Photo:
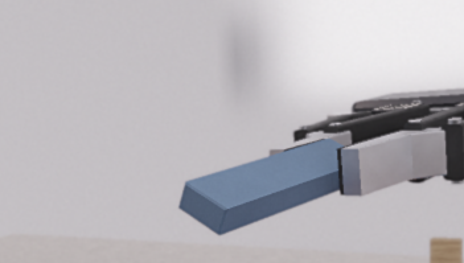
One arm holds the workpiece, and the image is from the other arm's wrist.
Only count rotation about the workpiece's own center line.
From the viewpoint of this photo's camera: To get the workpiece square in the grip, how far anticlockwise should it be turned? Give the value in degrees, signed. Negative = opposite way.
+27
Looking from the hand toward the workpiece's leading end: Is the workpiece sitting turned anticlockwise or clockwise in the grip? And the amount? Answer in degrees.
Anticlockwise, 27°
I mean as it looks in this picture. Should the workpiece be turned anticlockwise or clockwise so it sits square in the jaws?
Anticlockwise
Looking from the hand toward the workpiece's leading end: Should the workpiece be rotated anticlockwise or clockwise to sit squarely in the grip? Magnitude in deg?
Clockwise, 27°
